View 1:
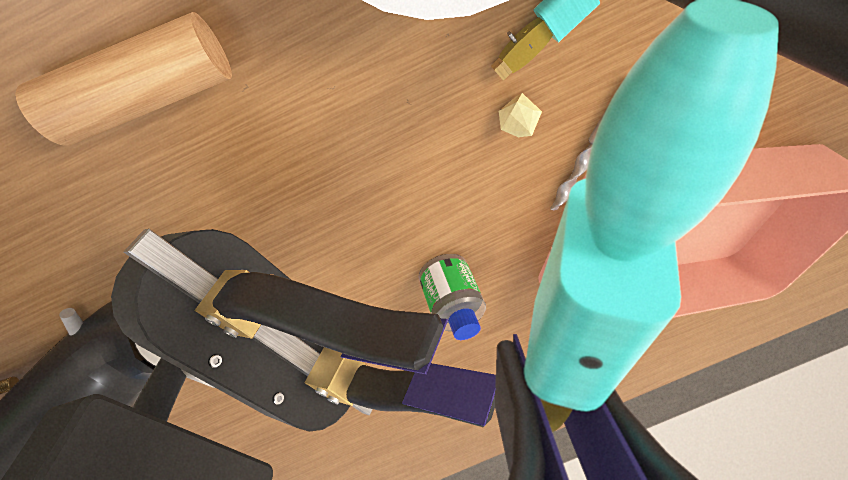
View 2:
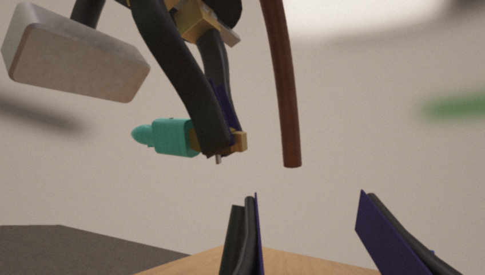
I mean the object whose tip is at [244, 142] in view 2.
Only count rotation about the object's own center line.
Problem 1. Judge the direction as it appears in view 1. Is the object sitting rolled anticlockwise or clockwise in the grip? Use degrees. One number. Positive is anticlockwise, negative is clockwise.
-17

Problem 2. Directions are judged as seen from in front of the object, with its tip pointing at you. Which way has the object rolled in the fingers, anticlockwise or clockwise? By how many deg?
Anticlockwise, 17 degrees

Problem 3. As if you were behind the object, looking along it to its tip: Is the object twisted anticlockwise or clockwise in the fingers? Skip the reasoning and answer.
Clockwise

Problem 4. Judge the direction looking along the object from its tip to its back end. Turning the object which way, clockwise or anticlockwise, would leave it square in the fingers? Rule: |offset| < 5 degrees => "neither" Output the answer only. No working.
Clockwise
